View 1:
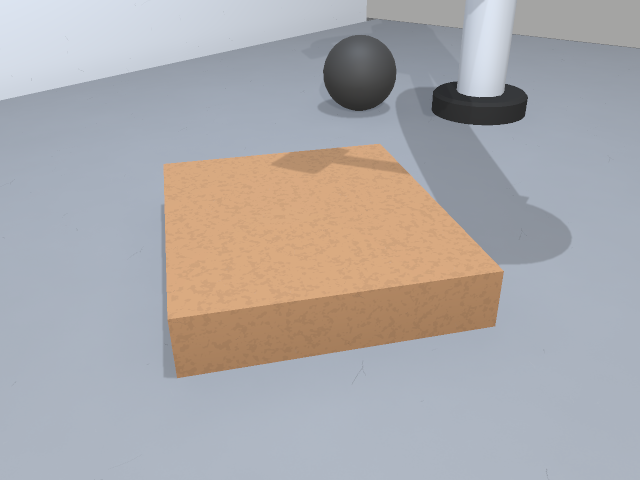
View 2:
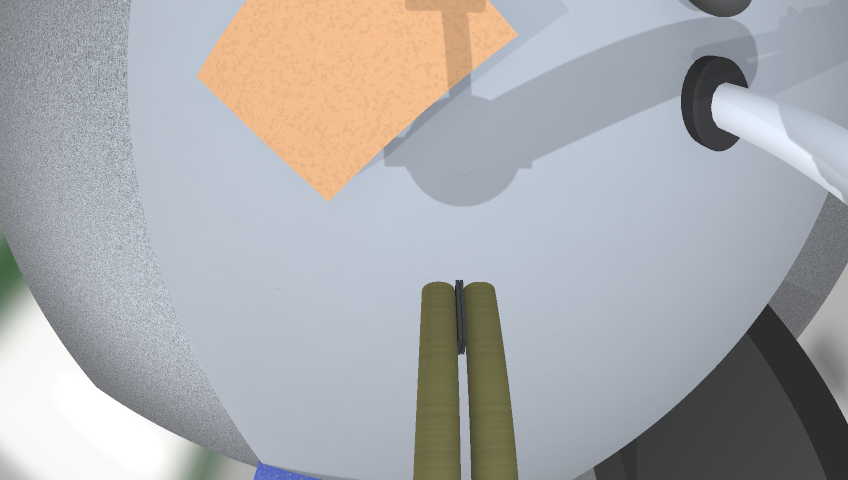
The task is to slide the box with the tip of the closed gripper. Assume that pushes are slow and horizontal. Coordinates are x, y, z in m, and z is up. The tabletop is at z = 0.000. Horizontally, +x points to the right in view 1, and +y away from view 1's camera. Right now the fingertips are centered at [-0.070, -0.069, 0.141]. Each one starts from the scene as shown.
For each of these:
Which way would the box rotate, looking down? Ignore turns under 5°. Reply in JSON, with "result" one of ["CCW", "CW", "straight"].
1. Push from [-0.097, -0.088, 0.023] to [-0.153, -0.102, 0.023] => {"result": "CW"}
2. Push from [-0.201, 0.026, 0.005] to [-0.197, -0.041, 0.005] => {"result": "straight"}
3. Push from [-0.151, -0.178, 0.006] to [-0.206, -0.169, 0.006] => {"result": "CW"}
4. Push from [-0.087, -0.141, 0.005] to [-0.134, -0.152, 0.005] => {"result": "CW"}
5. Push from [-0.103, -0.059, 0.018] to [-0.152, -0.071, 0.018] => {"result": "straight"}
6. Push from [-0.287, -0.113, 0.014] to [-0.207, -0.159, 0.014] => {"result": "CCW"}
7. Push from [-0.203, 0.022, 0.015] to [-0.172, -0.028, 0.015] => {"result": "CW"}
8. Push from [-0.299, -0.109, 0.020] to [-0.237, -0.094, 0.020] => {"result": "straight"}
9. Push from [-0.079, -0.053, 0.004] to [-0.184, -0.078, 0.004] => {"result": "straight"}
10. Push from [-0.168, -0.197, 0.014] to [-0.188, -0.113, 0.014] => {"result": "straight"}
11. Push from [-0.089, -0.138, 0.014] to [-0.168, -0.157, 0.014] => {"result": "CW"}
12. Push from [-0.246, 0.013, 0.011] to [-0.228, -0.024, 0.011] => {"result": "straight"}
